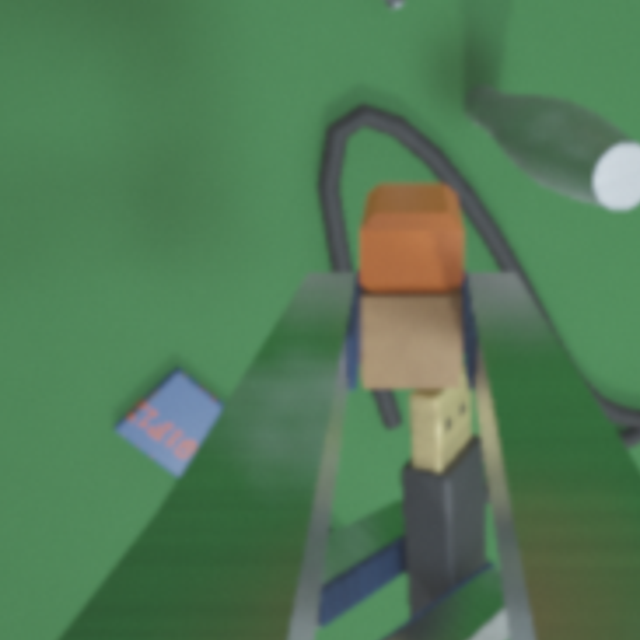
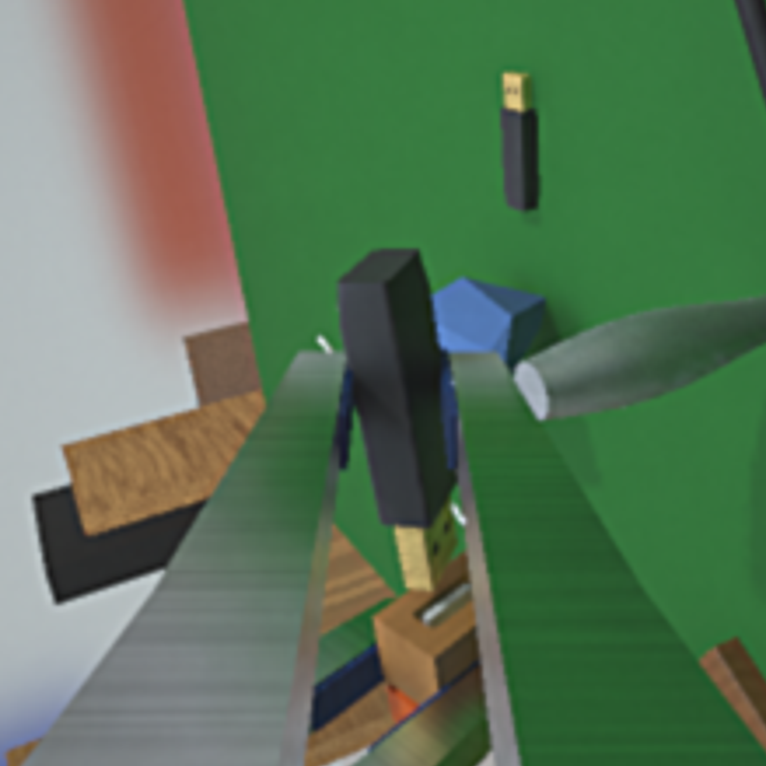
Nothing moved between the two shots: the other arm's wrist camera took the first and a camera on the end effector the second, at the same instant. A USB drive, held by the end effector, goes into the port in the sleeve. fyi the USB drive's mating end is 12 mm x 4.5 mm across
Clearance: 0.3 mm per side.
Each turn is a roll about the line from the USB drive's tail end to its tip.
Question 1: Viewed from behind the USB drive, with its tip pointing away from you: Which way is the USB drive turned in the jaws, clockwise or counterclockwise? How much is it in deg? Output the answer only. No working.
Clockwise, 21.9°
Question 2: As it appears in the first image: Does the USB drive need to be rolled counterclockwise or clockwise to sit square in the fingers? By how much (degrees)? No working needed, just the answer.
Clockwise, 21.9°
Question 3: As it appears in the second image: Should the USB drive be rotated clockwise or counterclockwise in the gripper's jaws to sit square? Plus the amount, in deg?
Counterclockwise, 21.9°
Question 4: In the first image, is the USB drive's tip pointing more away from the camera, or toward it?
Toward
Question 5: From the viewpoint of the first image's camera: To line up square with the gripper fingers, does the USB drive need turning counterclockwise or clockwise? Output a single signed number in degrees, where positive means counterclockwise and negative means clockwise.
-21.9
